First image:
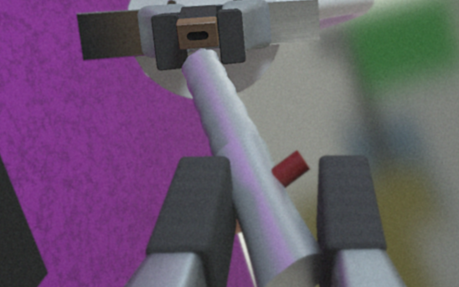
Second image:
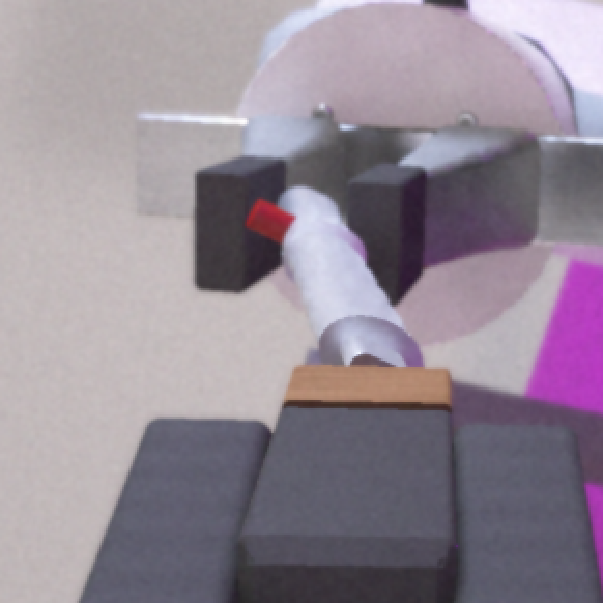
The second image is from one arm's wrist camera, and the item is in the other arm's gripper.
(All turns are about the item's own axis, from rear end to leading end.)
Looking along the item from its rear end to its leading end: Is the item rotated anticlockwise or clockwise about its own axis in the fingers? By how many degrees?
Anticlockwise, 26 degrees
